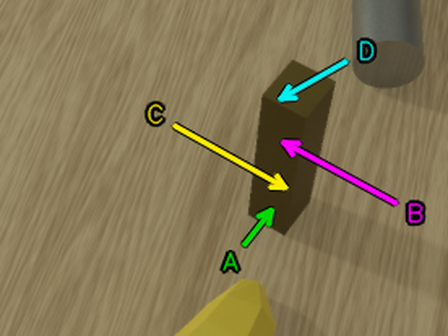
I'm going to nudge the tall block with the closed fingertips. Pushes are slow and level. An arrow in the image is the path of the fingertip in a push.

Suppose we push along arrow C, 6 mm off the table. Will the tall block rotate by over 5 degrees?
Yes
